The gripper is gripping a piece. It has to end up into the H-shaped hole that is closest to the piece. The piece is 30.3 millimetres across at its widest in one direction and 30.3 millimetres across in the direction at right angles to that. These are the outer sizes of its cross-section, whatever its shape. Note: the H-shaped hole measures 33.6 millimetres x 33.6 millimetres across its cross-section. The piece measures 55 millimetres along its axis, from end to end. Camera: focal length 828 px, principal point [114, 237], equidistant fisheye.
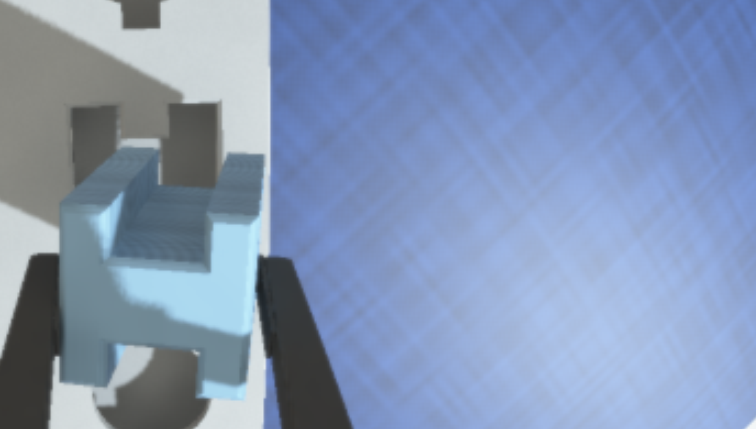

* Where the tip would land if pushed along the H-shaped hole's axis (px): [185, 200]
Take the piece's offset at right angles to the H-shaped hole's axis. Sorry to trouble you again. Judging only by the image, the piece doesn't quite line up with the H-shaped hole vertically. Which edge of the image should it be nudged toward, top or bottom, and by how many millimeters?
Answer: Top, 5 mm
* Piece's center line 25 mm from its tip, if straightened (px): [202, 255]
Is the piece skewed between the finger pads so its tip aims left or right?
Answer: Right
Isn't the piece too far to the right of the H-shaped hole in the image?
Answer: Yes
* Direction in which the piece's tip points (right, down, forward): [0.19, -0.27, 0.94]
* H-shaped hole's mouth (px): [146, 177]
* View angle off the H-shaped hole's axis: 13°
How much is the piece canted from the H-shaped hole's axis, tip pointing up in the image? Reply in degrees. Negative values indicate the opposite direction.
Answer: -1
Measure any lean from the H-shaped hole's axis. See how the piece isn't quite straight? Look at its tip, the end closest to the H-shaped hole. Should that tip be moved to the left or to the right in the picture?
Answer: Left
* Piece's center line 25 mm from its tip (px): [176, 251]
